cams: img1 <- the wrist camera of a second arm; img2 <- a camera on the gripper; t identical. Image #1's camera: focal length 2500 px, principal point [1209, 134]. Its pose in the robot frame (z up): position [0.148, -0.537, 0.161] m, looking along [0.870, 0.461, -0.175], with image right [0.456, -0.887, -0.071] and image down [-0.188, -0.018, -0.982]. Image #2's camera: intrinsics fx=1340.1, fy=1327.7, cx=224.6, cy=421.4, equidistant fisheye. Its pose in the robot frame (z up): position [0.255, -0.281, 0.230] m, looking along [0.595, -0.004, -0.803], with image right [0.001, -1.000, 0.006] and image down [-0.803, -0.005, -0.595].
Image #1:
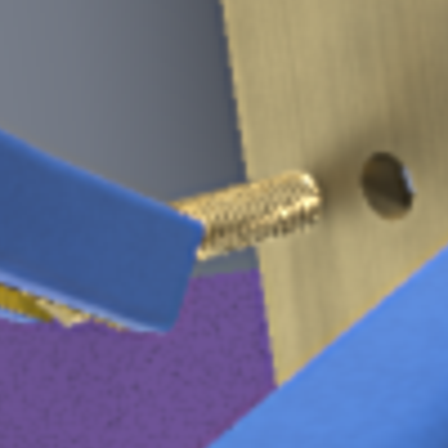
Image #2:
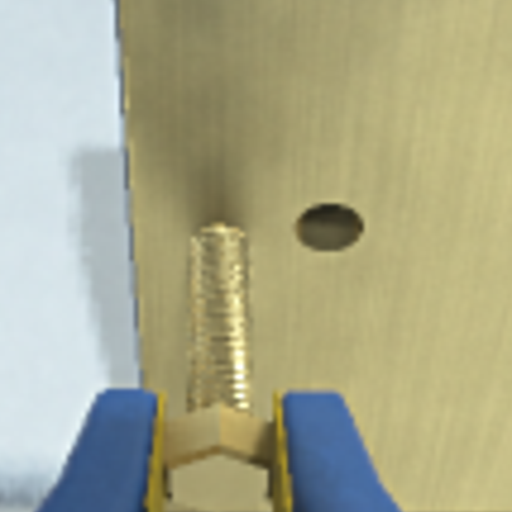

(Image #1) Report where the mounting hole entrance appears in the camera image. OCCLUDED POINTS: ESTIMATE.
[387, 186]
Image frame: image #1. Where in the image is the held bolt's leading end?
[300, 199]
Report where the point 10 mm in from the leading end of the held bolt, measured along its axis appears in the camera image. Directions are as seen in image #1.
[239, 216]
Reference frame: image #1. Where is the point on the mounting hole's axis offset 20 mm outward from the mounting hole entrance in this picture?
[265, 220]
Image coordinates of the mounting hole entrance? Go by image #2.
[328, 228]
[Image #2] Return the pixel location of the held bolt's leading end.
[220, 245]
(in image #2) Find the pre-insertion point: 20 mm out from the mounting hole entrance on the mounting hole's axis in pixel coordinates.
[337, 344]
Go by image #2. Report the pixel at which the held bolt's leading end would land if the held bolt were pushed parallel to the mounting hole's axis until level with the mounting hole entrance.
[220, 237]
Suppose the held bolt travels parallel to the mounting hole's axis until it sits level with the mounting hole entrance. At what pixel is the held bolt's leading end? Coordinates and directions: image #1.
[309, 197]
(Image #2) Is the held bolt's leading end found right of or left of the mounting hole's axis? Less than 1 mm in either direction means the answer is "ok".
Left
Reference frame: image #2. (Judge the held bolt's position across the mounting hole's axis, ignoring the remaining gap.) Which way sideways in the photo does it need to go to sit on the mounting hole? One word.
right
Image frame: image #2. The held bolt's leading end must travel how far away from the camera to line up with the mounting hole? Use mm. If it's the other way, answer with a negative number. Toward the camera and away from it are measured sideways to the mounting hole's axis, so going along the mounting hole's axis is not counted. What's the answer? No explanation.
-1.0
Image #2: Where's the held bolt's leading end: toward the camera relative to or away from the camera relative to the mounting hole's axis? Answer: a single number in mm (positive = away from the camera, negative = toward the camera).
1.0
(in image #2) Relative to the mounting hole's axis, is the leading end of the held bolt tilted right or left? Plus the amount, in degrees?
0.0 deg
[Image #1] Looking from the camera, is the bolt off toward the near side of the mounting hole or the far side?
Far side
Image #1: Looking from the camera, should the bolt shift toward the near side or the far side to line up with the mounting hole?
Near side
